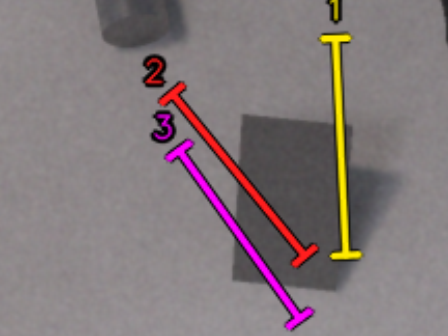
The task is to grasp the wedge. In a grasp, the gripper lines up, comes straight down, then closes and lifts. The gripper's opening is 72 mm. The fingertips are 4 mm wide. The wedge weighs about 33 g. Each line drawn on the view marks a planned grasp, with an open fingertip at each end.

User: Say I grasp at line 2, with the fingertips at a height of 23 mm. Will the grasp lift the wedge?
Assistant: No.
